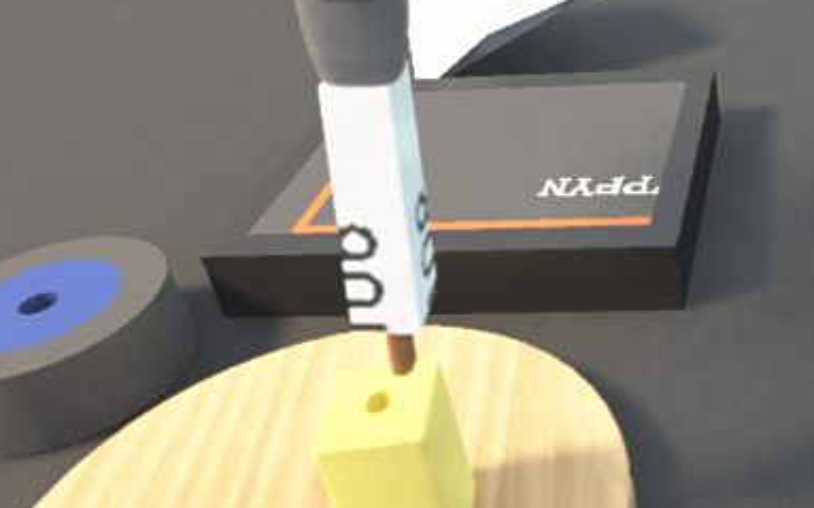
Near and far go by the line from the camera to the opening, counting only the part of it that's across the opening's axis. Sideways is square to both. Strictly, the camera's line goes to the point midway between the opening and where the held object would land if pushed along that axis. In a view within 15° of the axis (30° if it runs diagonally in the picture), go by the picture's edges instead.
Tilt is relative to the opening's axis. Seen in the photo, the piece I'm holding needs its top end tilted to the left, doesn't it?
Yes
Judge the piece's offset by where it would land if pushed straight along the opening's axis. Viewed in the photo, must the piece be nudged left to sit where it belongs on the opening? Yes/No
Yes
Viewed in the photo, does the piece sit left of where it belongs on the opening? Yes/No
No
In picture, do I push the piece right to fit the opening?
No
